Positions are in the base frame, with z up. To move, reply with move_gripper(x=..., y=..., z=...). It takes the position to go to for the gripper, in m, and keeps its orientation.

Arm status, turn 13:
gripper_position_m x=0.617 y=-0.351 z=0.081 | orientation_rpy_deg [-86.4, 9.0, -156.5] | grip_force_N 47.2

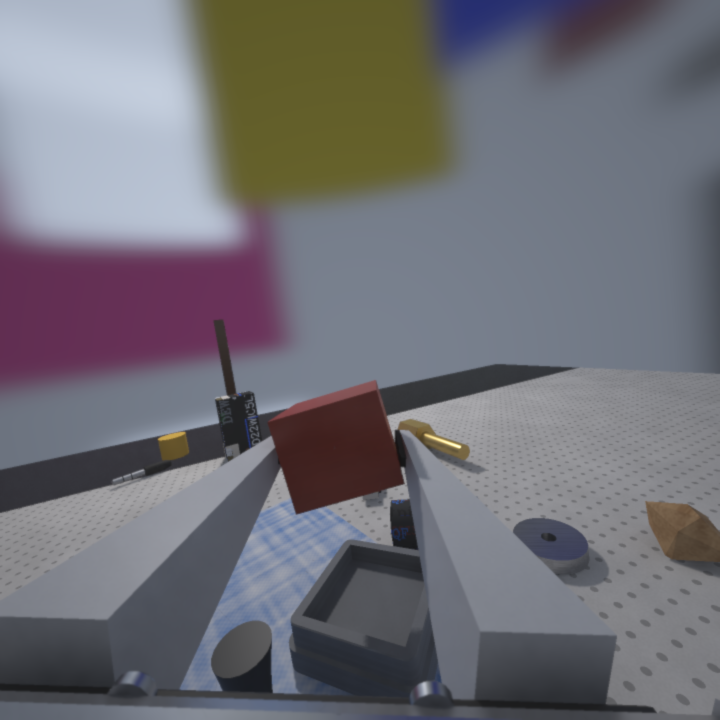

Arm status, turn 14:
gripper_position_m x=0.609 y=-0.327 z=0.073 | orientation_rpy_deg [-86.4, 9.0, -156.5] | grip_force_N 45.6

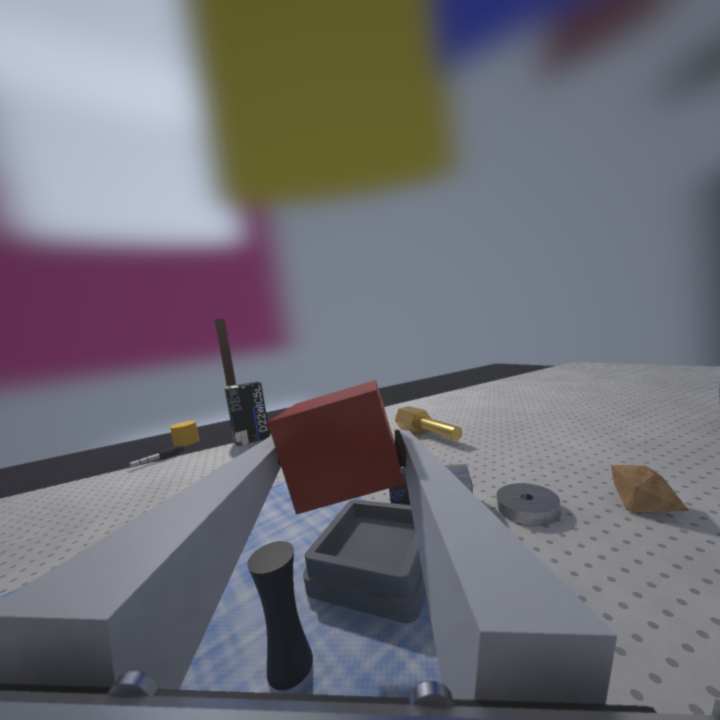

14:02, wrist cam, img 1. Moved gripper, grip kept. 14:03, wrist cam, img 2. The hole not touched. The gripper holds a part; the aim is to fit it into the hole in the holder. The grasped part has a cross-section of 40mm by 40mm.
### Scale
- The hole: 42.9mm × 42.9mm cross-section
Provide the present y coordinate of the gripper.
-0.327
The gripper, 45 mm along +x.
move_gripper(x=0.654, y=-0.327, z=0.073)
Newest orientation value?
[-86.4, 9.0, -156.5]
